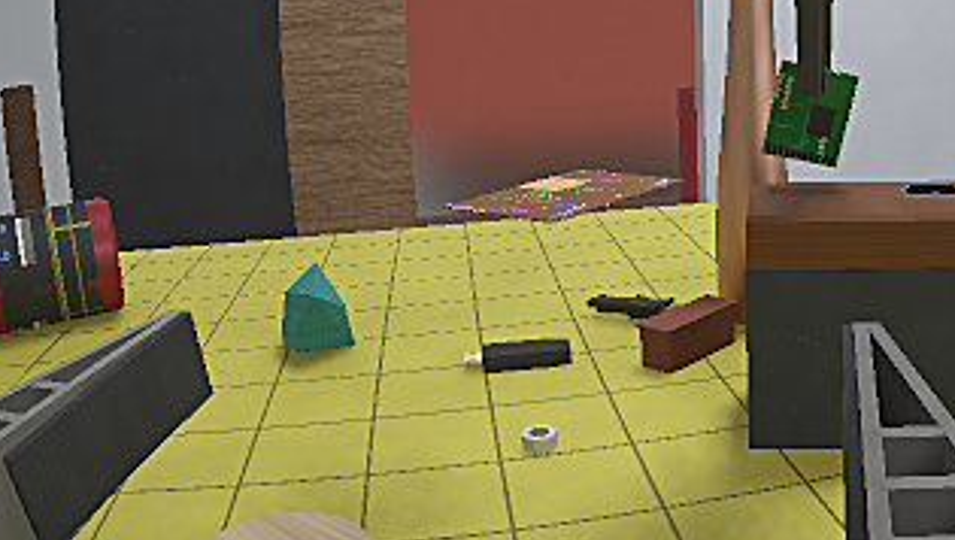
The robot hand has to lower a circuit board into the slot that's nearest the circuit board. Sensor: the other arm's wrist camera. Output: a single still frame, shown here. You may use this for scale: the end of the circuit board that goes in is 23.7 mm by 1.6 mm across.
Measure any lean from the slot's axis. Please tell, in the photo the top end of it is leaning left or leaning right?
right
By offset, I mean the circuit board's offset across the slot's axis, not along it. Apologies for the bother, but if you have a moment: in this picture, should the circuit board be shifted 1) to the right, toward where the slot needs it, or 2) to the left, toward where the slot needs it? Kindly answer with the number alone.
1
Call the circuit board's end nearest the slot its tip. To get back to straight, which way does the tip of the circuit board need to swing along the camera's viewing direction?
Toward the camera
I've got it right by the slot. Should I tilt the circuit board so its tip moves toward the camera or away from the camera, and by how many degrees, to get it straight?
Tip toward the camera, 19°
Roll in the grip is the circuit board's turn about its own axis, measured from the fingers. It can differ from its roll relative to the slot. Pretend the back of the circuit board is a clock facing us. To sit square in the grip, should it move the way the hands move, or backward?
It should move the way the hands move, 11°.
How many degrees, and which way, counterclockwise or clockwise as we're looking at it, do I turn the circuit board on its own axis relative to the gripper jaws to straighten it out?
11 degrees clockwise
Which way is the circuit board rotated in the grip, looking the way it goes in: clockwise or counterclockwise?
counterclockwise
